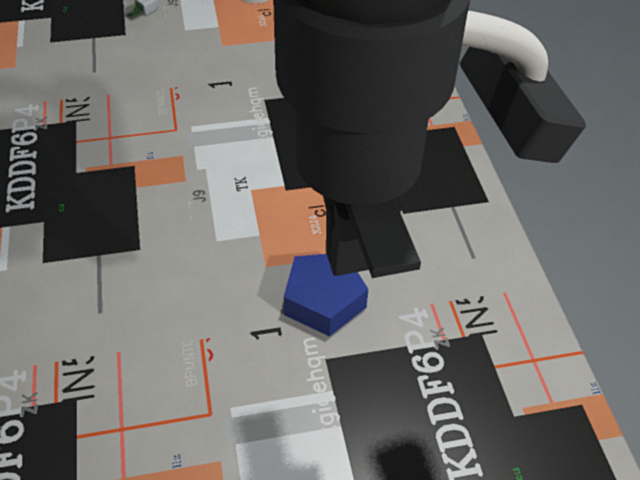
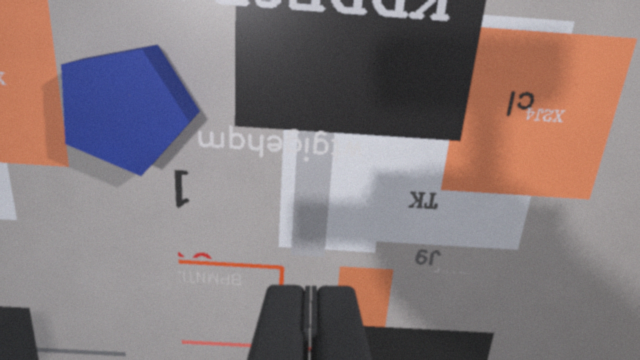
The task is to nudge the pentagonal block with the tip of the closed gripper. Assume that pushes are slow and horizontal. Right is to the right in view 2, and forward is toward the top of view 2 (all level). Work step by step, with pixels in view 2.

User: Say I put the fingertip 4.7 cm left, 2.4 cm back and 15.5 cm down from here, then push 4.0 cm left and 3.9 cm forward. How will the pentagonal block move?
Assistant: Center of mass: (128, 107)
Path: (226, 178) to (141, 106)
Looking along the push, its line passes 0.5 cm right of the center of mass.
Pushing on the right turns it counterclockwise.
Answer: It slides, and turns counterclockwise by about 25° (seen from above).
